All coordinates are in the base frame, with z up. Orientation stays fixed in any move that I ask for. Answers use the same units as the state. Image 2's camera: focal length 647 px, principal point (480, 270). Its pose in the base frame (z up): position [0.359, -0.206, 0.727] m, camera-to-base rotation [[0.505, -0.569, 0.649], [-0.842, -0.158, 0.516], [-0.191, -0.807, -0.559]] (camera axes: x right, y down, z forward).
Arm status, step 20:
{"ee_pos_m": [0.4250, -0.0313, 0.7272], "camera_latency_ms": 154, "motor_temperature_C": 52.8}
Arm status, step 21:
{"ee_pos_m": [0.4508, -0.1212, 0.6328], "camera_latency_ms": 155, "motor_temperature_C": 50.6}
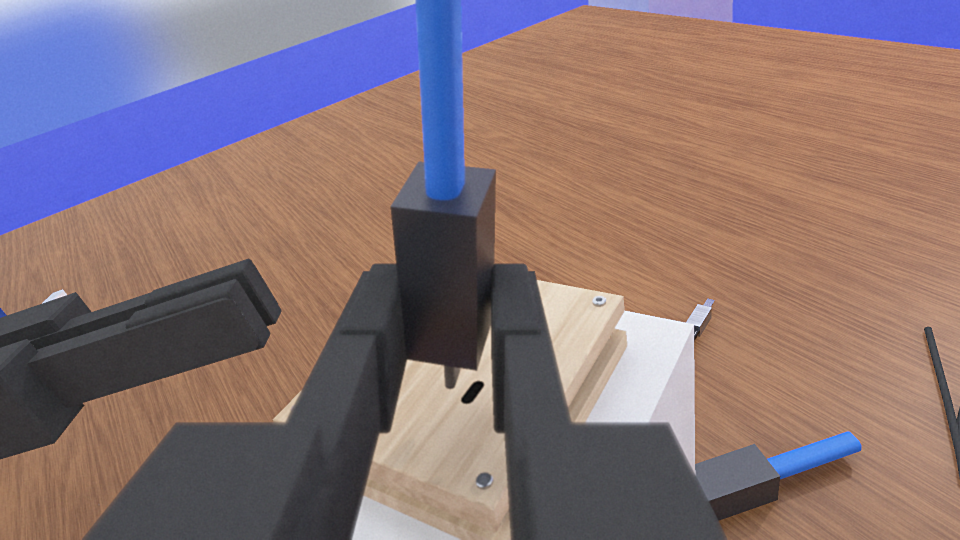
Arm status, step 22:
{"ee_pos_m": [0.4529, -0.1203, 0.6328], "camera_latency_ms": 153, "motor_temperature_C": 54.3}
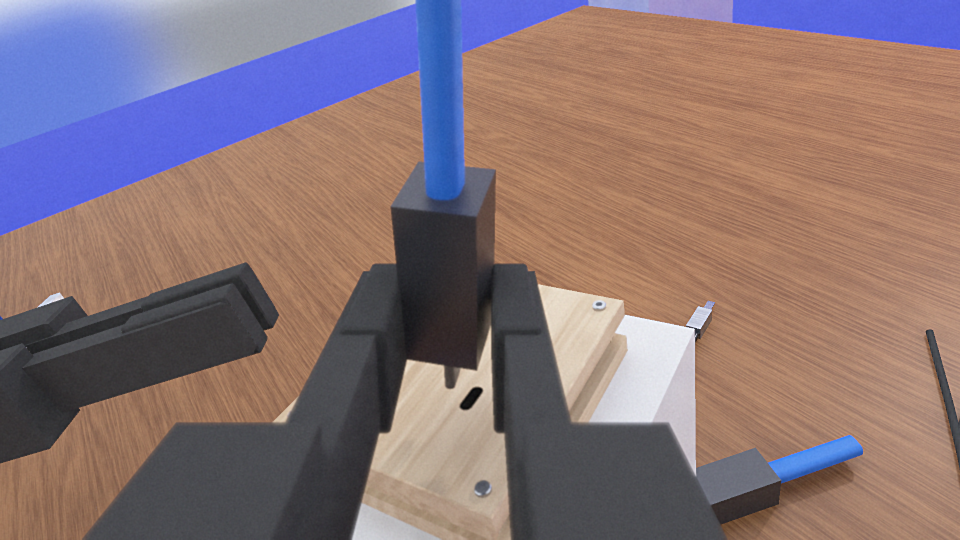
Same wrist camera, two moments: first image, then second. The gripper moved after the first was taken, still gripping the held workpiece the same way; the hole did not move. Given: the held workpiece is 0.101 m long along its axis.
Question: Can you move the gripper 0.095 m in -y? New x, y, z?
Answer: [0.4529, -0.2153, 0.6328]
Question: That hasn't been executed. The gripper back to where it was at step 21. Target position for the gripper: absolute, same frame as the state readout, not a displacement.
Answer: [0.4508, -0.1212, 0.6328]
